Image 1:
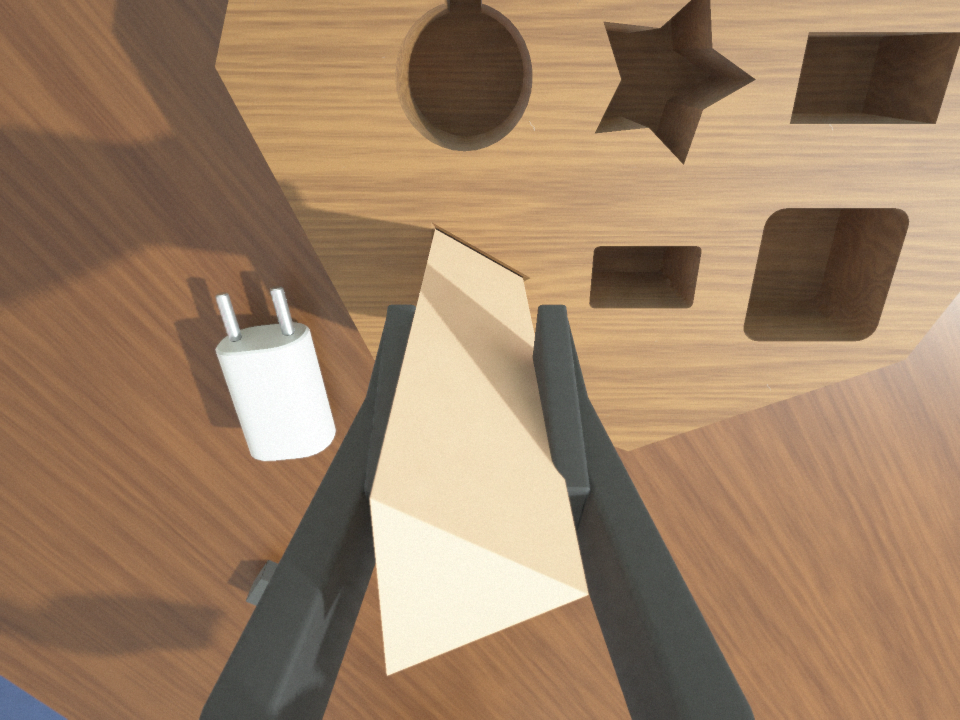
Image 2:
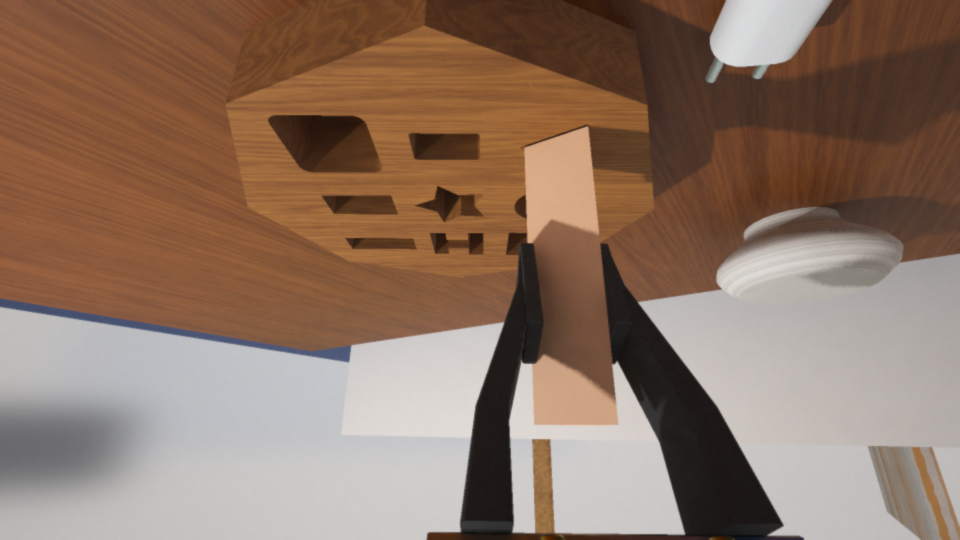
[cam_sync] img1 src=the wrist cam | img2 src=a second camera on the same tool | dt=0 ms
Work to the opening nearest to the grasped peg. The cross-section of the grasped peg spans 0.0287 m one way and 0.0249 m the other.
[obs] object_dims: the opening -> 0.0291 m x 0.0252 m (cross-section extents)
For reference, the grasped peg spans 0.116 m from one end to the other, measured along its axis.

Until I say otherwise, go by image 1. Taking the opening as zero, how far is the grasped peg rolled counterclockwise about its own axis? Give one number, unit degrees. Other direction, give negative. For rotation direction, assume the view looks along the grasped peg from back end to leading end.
0
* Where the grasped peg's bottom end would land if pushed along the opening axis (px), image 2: (561, 147)
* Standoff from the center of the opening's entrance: 0.2 mm
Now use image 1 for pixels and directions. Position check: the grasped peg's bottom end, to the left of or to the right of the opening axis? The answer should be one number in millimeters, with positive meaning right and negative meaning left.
0.0
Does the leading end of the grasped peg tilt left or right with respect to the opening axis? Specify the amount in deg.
0°
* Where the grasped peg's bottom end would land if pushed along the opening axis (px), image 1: (465, 278)
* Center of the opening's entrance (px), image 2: (561, 147)
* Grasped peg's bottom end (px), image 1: (465, 278)
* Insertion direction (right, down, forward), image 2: [0.01, -0.93, 0.36]
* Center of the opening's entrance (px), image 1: (465, 278)
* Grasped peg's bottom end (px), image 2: (561, 147)
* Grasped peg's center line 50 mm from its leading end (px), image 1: (461, 354)
